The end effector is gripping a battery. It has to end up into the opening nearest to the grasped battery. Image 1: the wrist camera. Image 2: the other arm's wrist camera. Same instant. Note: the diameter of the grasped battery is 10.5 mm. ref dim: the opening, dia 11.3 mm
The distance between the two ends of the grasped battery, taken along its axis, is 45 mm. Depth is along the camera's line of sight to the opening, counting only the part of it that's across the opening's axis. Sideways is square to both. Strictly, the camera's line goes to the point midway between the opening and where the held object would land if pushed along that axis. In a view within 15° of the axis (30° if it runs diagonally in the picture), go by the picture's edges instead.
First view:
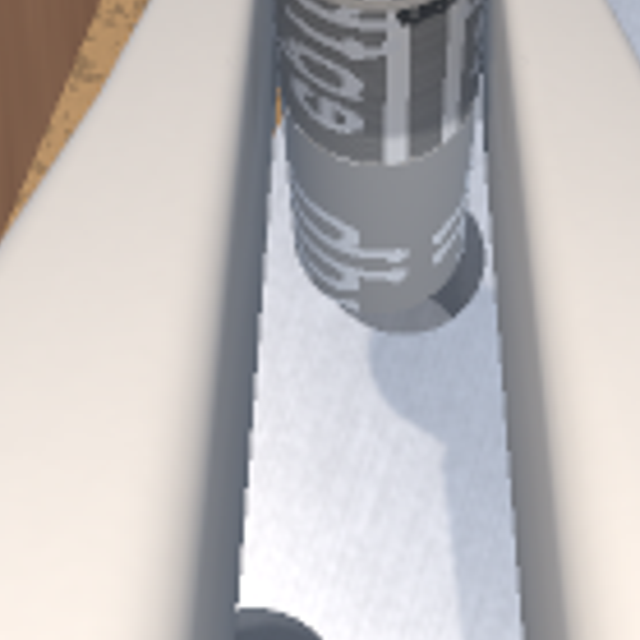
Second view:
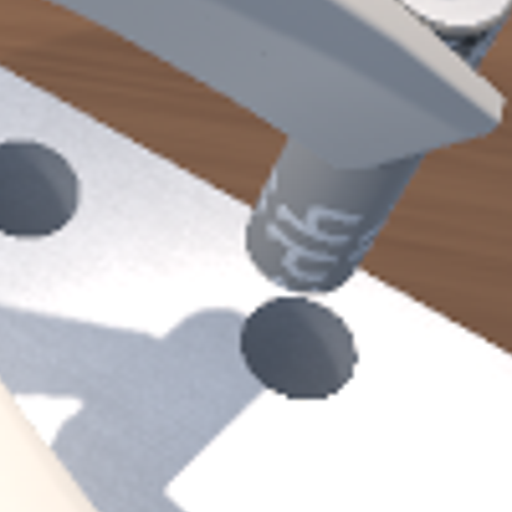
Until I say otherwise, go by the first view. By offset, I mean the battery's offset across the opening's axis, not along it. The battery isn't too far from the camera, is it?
No, it isn't.

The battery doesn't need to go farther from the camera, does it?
Yes, it does.

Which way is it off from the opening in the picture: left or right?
Left

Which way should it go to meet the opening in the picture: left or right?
Right
